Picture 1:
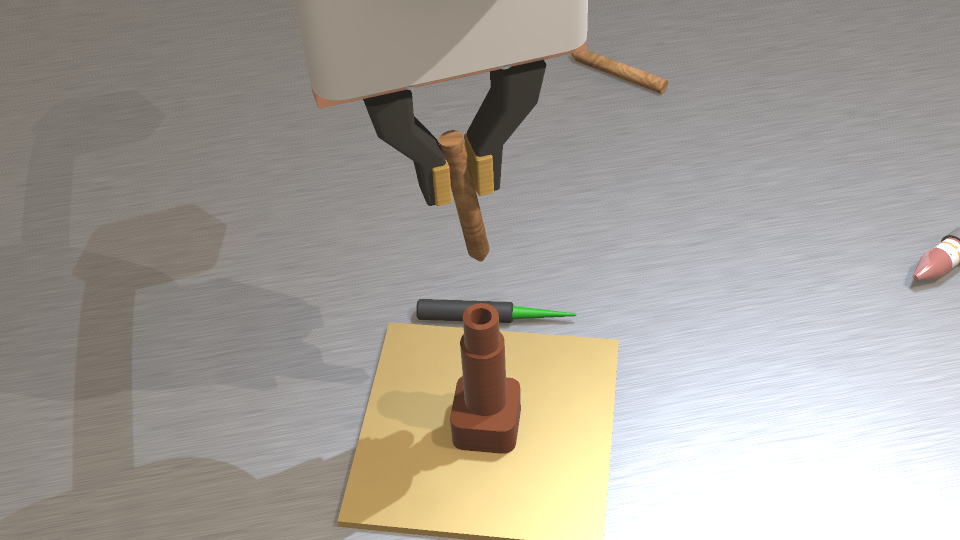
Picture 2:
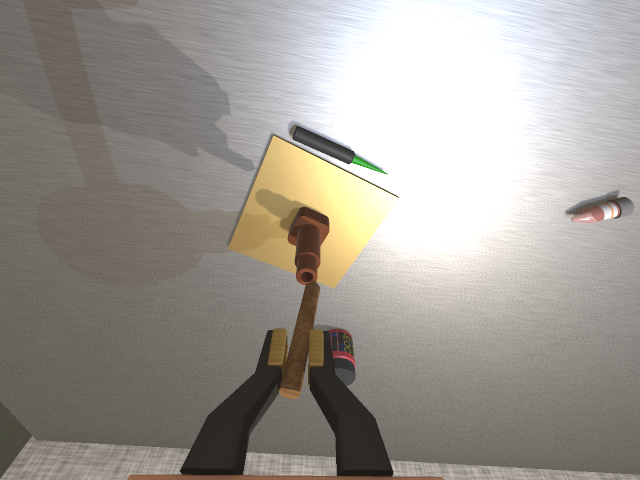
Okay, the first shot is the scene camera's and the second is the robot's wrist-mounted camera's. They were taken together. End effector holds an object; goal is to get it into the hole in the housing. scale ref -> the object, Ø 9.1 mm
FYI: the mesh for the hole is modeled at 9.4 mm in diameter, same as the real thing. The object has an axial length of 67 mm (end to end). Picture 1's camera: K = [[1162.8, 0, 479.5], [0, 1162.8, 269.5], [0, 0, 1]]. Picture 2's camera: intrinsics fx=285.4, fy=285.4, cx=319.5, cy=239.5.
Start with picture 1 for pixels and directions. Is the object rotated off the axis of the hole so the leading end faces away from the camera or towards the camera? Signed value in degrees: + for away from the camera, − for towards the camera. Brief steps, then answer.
Leading end at [480, 259]
50 mm back along its center line: [459, 172]
If it were straight, that would be at [475, 166]
The difference has a component of 3.8 px towards the camera
At about 1.69 px/mm, that's 3.8 / 1.69 = 2.2 mm
Its back end leans asin(2.2 / 50) = 3° that way, so its leading end points away from the camera
Final answer: 3
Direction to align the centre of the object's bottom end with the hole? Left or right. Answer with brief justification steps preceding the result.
Leading end at [480, 259], hole at [480, 316]
Gap along the axis ≈ 19.5 mm
Pushed straight in, it lands at [482, 291]
Its miss has a component of 3.6 px right
Scale that way ≈ 2.37 px/mm
Offset = 3.6 / 2.37 = 1.5 mm
Final answer: left
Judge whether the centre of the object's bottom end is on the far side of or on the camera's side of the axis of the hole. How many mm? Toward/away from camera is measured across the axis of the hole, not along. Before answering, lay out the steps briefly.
Picture 1: leading end at [480, 259], hole at [480, 316]
Picture 2: leading end at [314, 281], hole at [306, 277]
Let g be the gap along the axis, d the offset away from picture 1's camera, and s the offset to the right in picture 1
s ≈ 1.5 mm
In picture 1 it looks 23.7 mm out along the axis: 0.68 g + 0.74 d = 23.7
In picture 2 it looks 2.7 mm out along the axis: 0.66 g - 0.73 d + 0.16 s = 2.7
Solving: g = 19.4 mm, d = 14.2 mm
Final answer: far side, 14.2 mm
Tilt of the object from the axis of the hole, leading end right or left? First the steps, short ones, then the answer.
Leading end at [480, 259]
50 mm back along its center line: [459, 172]
If it were straight, that would be at [475, 166]
The difference has a component of 16.6 px left
At about 2.61 px/mm, that's 16.6 / 2.61 = 6.4 mm
Its back end leans asin(6.4 / 50) = 7° that way, so its leading end points right
Final answer: right
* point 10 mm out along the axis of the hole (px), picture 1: [479, 299]
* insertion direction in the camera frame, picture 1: [0.04, 0.70, 0.71]
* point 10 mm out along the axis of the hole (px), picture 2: [306, 287]
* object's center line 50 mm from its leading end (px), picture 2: [297, 355]
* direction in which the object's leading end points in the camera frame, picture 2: [0.13, -0.56, 0.82]
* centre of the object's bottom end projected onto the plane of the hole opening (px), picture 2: [314, 261]
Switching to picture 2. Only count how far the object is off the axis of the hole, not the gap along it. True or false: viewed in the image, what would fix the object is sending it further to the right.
False
